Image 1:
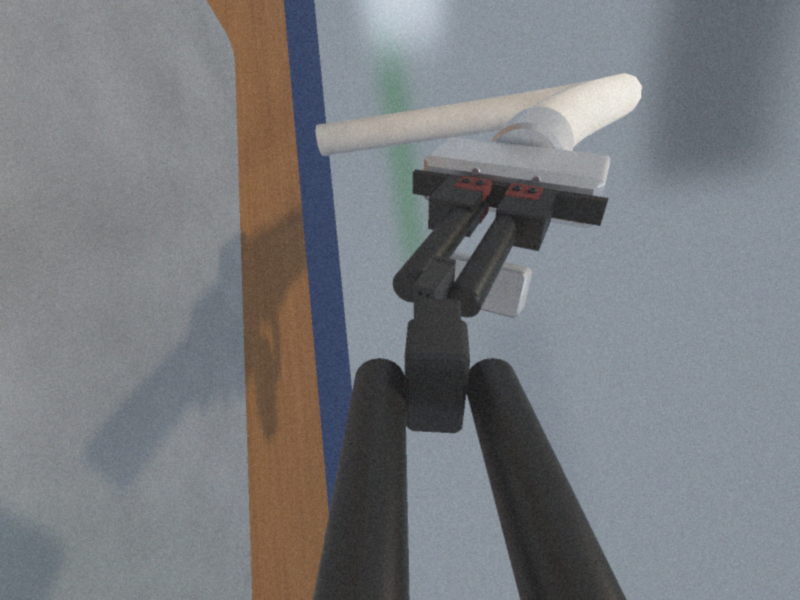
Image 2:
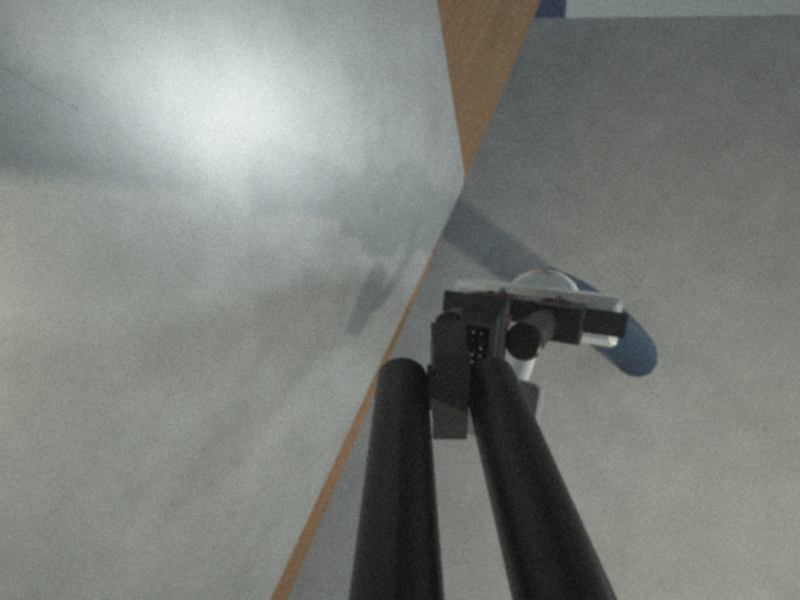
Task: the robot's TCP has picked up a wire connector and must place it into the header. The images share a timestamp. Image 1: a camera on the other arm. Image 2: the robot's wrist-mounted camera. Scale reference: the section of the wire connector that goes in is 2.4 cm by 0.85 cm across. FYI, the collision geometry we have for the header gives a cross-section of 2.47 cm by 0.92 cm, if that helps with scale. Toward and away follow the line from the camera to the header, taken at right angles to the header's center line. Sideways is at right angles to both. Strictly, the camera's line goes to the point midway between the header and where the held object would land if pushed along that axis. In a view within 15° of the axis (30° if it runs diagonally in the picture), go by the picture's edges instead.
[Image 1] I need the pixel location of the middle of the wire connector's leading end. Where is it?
[423, 313]

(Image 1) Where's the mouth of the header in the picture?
[436, 335]

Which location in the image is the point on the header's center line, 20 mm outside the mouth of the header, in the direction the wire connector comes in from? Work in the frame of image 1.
[436, 296]

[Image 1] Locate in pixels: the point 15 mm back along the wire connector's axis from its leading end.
[438, 291]

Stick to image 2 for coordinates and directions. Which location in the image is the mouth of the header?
[475, 357]

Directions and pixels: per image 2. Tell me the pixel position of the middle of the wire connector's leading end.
[444, 358]

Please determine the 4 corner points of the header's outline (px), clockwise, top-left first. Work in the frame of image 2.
[464, 324], [490, 328], [485, 389], [461, 384]

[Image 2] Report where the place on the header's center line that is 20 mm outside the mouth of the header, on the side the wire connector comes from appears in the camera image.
[461, 386]

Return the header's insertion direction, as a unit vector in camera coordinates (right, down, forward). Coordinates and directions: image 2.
[0.38, -0.35, 0.86]

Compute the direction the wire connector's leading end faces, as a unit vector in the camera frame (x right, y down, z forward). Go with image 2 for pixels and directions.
[0.02, -0.37, 0.93]

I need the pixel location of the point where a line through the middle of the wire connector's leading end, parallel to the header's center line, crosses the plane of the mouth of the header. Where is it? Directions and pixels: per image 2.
[464, 325]

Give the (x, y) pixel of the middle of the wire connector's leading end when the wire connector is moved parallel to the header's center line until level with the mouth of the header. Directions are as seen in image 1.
[421, 362]

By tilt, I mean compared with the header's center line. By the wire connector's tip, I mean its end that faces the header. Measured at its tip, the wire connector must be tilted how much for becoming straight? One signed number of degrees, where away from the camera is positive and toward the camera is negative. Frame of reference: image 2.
-8°

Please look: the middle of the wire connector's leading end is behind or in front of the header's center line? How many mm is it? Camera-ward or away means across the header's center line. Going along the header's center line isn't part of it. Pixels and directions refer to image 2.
9.5 mm in front

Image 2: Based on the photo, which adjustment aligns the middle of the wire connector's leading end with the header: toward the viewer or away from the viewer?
away

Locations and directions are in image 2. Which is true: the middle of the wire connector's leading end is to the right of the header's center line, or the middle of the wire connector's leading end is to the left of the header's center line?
left

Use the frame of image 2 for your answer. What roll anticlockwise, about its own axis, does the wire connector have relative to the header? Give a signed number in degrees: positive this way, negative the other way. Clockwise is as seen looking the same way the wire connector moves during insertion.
0

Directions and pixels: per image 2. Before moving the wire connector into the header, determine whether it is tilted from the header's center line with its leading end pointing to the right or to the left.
left

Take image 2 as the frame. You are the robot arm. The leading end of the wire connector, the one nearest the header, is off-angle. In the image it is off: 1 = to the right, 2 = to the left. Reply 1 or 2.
2
